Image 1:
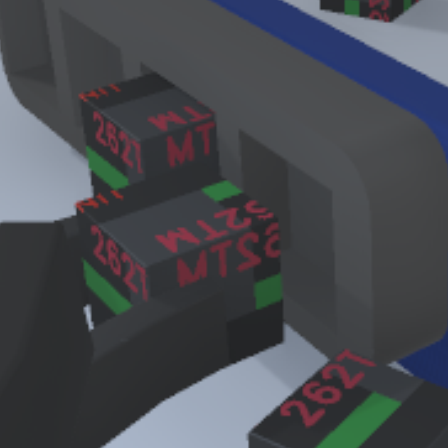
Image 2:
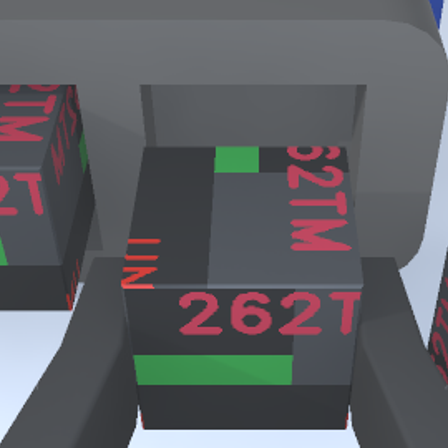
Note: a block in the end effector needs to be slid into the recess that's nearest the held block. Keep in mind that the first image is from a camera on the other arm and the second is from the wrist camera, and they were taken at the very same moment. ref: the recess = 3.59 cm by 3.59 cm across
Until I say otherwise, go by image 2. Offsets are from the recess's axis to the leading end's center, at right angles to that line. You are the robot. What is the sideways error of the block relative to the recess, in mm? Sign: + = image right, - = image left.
-1.2 mm
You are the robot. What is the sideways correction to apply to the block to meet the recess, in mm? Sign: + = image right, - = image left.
+1.2 mm
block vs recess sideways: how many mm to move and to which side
1.2 mm, right
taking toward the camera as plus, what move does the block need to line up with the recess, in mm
+1.6 mm
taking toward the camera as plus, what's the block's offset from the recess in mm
-1.6 mm
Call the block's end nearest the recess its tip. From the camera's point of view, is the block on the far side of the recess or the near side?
The far side
